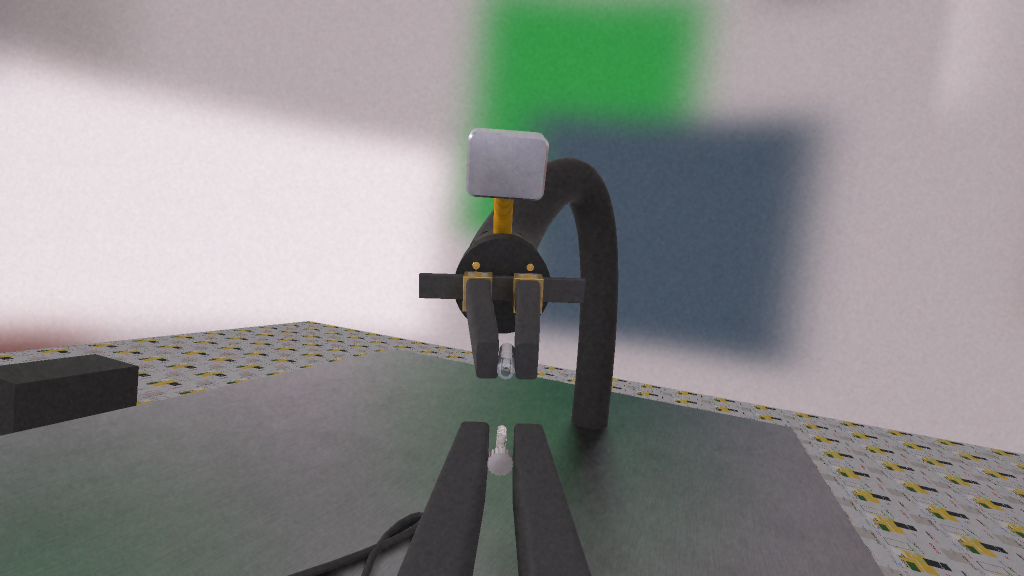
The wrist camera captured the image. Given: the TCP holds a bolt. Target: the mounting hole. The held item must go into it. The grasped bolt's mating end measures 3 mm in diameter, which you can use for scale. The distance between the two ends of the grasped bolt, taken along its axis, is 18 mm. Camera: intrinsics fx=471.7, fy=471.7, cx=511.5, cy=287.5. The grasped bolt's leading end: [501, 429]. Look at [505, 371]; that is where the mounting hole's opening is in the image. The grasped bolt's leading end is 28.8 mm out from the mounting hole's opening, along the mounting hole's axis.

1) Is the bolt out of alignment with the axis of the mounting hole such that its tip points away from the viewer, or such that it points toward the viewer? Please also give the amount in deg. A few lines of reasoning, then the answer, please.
Tip at [501, 429]
10 mm back along its center line: [500, 448]
If it were straight, that would be at [500, 447]
The difference has a component of 0.6 px away from the viewer
At about 3.16 px/mm, that's 0.6 / 3.16 = 0.2 mm
Its back end leans asin(0.2 / 10) = 1° that way, so its tip points toward the viewer
Answer: Toward, 1 degree

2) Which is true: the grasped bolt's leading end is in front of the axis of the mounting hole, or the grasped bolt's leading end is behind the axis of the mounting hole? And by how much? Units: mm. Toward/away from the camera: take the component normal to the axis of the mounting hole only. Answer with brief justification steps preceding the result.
Tip at [501, 429], mounting hole at [505, 371]
Gap along the axis ≈ 28.8 mm
Pushed straight in, it lands at [504, 389]
Its miss has a component of 17.8 px away from the viewer
Scale that way ≈ 2.56 px/mm
Offset = 17.8 / 2.56 = 7.0 mm
Answer: Behind, 7.0 mm
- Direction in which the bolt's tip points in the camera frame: [0.01, -0.23, 0.97]
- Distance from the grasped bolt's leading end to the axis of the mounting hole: 6.9 mm
